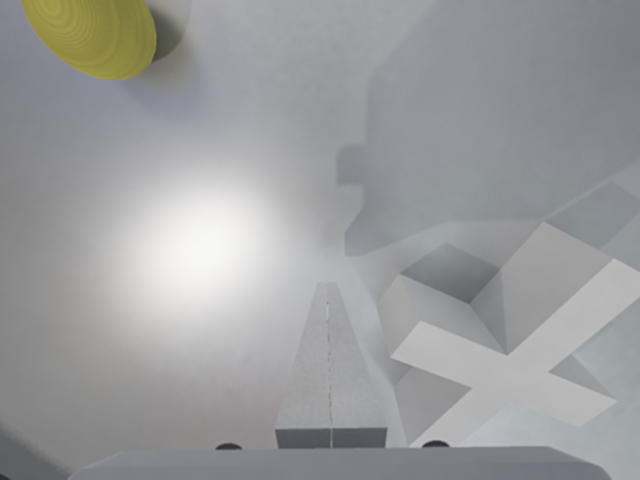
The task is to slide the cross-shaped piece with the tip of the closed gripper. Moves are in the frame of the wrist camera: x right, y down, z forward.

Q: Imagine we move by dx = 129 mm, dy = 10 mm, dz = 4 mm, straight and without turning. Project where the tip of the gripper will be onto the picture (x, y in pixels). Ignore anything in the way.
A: (615, 313)

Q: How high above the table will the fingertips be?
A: 22 mm

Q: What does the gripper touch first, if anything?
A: The cross-shaped piece

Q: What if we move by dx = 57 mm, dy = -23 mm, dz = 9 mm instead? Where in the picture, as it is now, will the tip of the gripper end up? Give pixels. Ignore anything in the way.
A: (448, 239)
